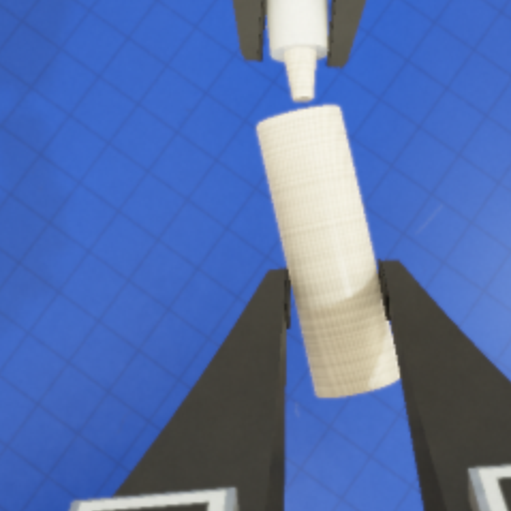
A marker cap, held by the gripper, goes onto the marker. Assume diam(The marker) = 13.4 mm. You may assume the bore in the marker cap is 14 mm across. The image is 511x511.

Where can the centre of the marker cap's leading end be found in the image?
x=297, y=116
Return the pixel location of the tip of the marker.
x=302, y=99
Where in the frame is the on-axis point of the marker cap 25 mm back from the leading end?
x=325, y=237
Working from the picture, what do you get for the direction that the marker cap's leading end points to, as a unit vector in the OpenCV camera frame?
[-0.22, -0.97, 0.07]
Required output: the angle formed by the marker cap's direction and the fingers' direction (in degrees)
67
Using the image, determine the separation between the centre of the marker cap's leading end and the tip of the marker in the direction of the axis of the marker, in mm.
4
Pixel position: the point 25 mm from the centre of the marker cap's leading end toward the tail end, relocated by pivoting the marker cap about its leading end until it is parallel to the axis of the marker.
x=305, y=239
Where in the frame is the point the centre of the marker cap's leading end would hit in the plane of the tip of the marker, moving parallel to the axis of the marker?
x=296, y=99
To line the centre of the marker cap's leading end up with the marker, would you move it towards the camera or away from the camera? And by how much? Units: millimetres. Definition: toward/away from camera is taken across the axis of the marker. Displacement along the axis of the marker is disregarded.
0 mm
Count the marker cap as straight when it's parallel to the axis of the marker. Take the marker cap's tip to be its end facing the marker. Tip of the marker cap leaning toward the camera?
Yes
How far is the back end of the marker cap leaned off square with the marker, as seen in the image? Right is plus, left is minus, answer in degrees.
9°
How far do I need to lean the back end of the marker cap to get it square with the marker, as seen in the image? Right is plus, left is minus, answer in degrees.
-9°
